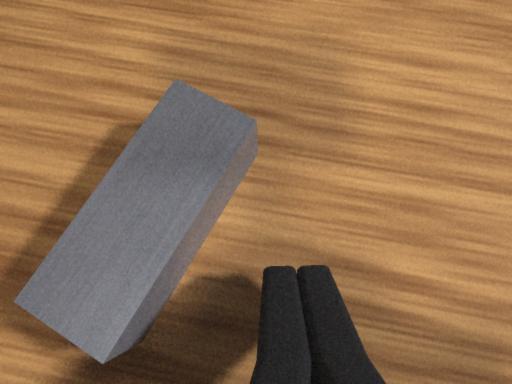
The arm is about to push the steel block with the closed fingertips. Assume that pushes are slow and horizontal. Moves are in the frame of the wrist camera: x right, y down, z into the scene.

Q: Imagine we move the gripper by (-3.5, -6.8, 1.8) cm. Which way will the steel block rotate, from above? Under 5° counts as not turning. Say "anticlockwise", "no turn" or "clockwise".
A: anticlockwise
